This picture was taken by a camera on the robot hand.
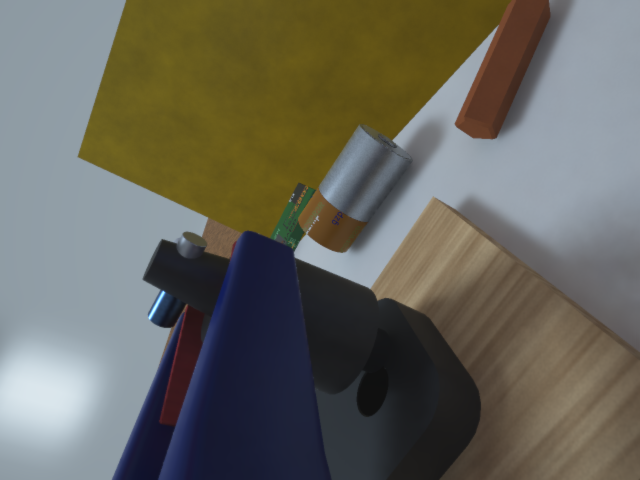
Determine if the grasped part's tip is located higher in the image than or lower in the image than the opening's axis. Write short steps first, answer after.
Tip at (377, 351), opening at (372, 389)
Gap along the axis ≈ 0.2 mm
Pushed straight in, it lands at (377, 351)
Its miss has a component of 37.4 px up in the image
Scale that way ≈ 3.31 px/mm
Offset = 37.4 / 3.31 = 11.3 mm
So: higher

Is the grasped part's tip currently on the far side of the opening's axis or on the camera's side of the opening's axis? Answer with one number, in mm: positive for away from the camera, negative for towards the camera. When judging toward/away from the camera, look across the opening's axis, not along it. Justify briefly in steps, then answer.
Tip at (377, 351), opening at (372, 389)
Gap along the axis ≈ 0.2 mm
Pushed straight in, it lands at (377, 351)
Its miss has a component of 7.0 px away from the camera
Scale that way ≈ 1.78 px/mm
Offset = 7.0 / 1.78 = 3.9 mm
So: 3.9
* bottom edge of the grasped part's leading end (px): (370, 372)
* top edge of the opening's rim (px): (380, 365)
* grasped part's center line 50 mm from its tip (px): (233, 292)
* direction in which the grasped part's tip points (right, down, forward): [0.84, 0.41, 0.35]
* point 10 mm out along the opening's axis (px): (344, 379)
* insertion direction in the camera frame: [0.84, 0.41, 0.35]
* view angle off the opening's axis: 57°
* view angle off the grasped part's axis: 58°
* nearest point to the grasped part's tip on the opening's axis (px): (371, 389)
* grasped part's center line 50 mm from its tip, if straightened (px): (233, 292)
